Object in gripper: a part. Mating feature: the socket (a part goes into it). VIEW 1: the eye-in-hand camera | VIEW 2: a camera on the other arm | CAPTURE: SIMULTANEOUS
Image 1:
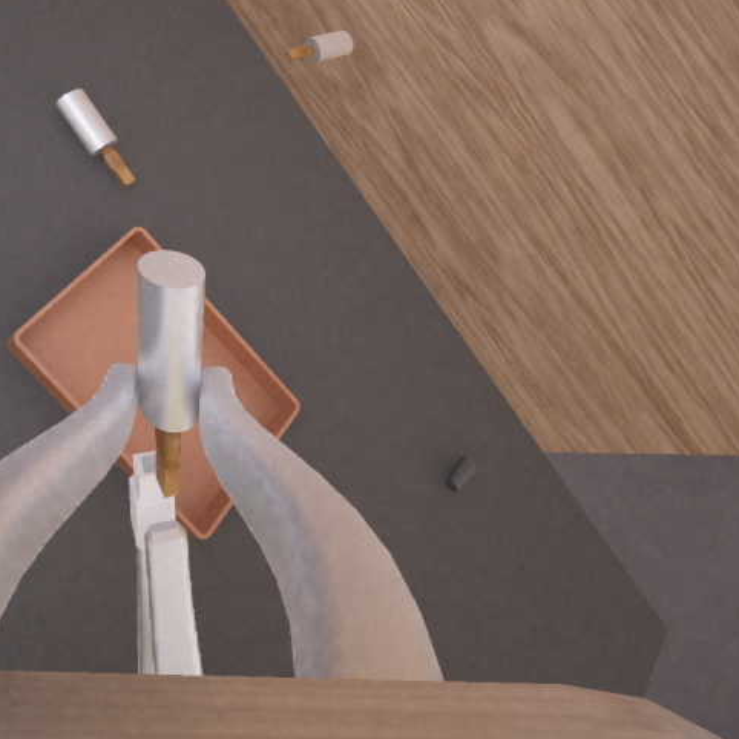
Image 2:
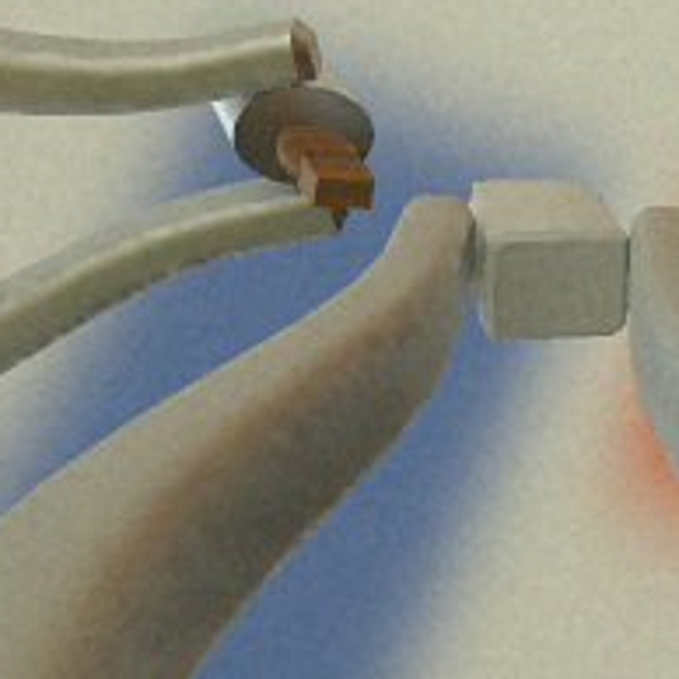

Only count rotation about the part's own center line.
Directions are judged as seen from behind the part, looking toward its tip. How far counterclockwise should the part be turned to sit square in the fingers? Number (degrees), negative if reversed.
-21.5
